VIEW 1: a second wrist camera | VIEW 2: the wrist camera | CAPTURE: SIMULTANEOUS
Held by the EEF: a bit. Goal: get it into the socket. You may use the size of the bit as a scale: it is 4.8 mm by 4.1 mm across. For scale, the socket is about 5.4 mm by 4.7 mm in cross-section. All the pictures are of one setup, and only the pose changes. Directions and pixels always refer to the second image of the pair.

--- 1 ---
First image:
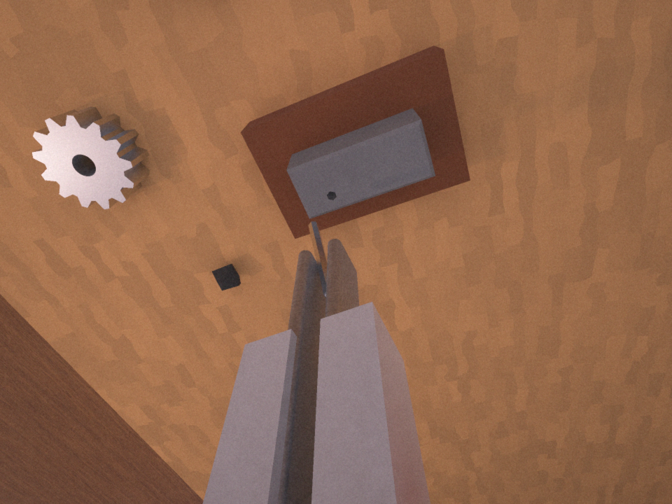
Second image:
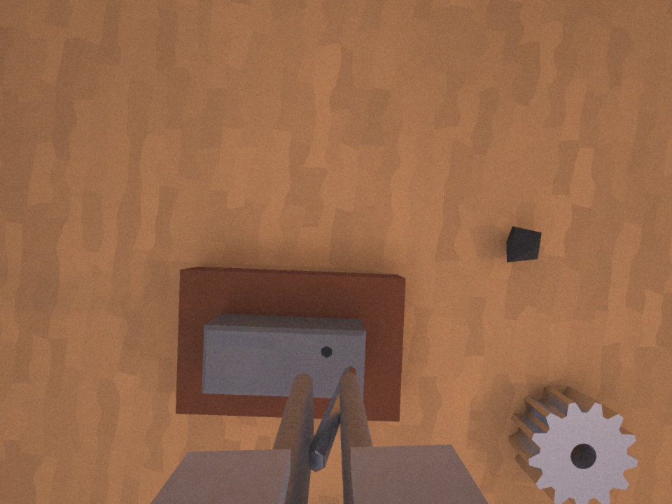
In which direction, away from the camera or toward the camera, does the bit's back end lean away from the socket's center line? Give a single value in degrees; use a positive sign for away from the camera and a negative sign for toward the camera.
-0.9
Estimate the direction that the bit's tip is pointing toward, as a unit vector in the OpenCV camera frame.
[0.17, -0.01, 0.99]

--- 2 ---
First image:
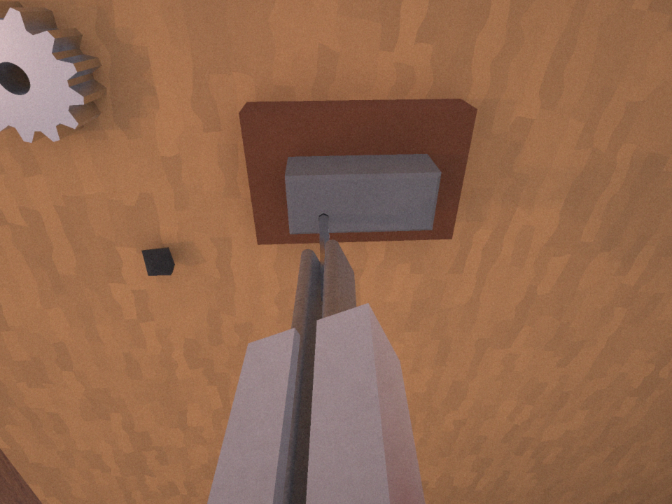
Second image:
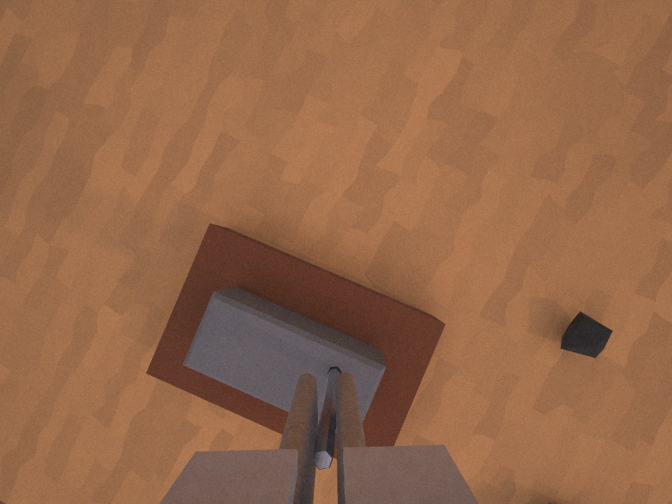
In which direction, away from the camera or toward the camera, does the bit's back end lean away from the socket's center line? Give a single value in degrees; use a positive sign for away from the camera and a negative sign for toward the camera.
0.0
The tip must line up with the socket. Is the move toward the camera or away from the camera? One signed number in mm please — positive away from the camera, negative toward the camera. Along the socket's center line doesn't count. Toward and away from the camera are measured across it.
0
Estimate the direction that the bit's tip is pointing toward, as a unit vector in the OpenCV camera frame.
[0.04, 0.02, 1.00]

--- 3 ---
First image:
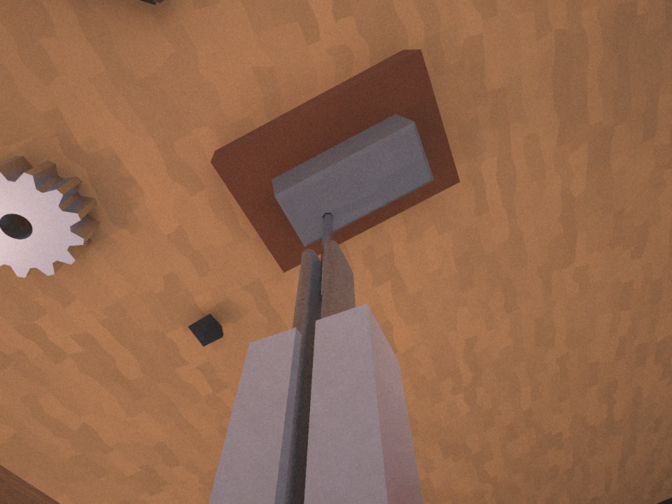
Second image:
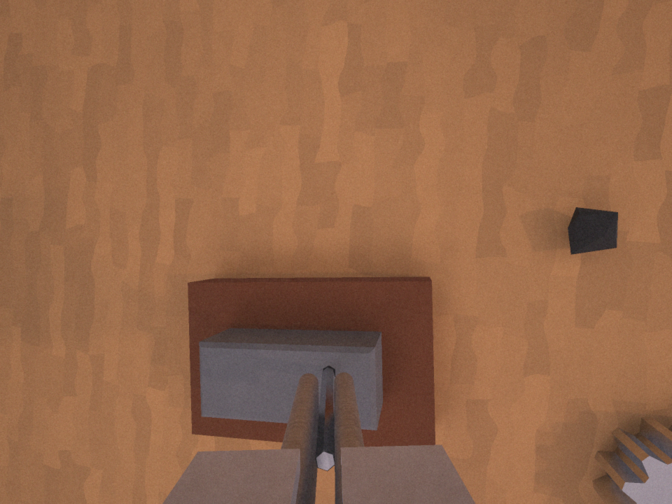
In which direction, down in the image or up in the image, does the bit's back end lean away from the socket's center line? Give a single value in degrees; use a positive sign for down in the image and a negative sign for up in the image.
-1.2
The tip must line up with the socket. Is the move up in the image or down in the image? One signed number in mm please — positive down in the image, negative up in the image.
0
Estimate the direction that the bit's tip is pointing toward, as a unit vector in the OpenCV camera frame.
[-0.01, 0.01, 1.00]
